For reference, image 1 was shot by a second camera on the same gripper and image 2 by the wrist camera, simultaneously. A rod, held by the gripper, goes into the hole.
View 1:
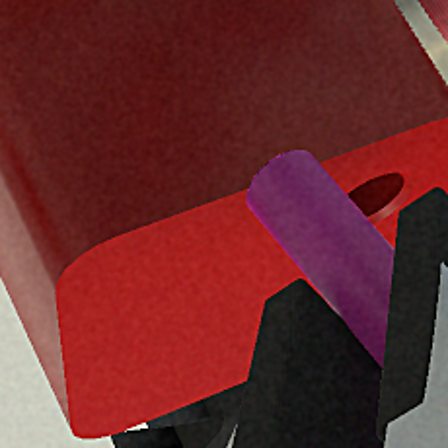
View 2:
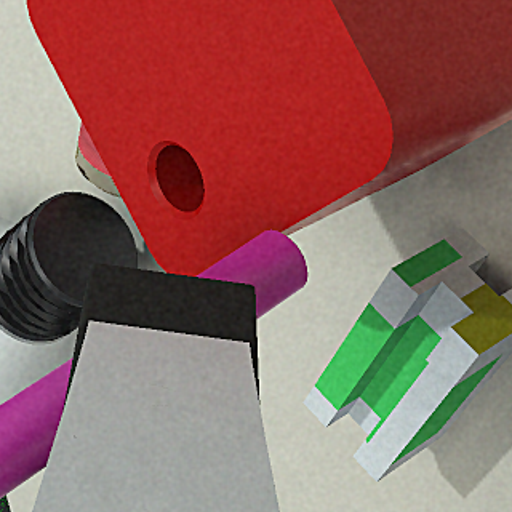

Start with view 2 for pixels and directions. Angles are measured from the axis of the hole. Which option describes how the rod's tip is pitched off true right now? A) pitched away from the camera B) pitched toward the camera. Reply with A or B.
B
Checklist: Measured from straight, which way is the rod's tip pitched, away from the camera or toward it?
The tip is pitched 8° toward the camera.
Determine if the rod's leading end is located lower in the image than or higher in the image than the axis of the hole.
Lower
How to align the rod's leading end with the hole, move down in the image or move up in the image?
Up
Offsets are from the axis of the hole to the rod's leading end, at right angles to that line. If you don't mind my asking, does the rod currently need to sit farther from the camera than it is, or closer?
farther
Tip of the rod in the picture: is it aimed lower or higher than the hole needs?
higher
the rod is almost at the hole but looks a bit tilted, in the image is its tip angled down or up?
its tip is angled up.
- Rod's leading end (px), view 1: [278, 178]
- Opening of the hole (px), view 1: [371, 203]
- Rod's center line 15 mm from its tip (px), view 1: [357, 271]
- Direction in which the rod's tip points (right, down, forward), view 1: [-0.59, -0.69, 0.41]
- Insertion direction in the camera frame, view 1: [-0.46, -0.81, 0.37]
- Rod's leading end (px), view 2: [284, 258]
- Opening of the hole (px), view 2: [175, 180]
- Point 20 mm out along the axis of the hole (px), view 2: [70, 225]
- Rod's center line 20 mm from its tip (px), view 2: [175, 332]
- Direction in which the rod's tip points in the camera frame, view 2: [0.75, -0.50, 0.43]
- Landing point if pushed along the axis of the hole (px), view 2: [294, 253]
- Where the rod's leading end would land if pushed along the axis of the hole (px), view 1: [270, 164]
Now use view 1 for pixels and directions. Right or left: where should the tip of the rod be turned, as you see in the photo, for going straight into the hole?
right
